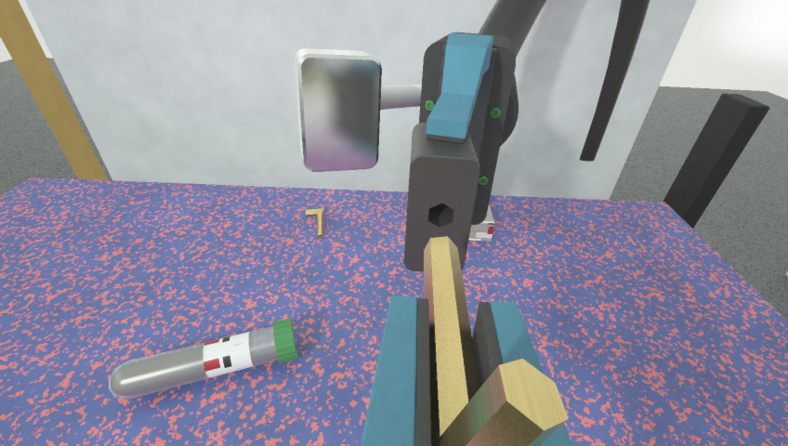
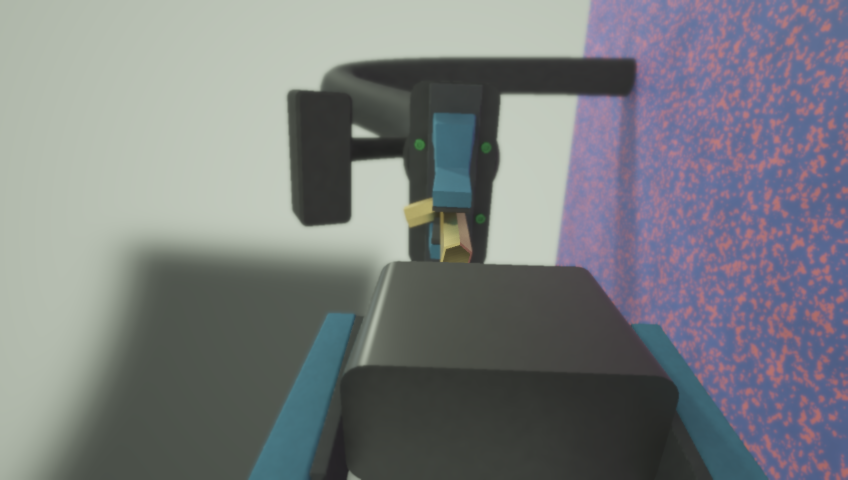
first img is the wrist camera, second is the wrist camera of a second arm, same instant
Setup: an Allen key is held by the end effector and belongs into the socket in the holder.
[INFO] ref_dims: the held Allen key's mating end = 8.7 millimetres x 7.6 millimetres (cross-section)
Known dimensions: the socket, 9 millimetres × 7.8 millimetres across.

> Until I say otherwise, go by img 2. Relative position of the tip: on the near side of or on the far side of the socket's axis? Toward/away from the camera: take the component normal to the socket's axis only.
Near side
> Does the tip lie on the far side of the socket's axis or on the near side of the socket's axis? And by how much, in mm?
Near side, 1.9 mm
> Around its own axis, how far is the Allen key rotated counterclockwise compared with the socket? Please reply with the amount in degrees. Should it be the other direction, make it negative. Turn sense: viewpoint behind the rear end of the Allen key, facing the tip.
-19.1
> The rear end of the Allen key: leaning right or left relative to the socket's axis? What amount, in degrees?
Left, 1.2 degrees
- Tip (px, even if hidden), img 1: (440, 248)
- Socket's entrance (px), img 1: (440, 215)
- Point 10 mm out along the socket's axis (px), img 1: (442, 233)
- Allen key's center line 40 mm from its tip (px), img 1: (452, 388)
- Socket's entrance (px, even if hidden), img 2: (474, 308)
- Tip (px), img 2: (456, 257)
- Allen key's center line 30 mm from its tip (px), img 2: (452, 221)
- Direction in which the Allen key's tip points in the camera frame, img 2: [-0.01, 0.35, -0.94]
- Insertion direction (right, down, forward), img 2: [-0.03, 0.35, -0.94]
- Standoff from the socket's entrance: 22.4 mm
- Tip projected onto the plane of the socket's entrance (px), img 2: (458, 301)
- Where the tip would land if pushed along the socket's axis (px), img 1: (437, 205)
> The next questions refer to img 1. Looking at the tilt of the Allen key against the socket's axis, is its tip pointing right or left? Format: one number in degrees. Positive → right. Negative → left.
-0.4
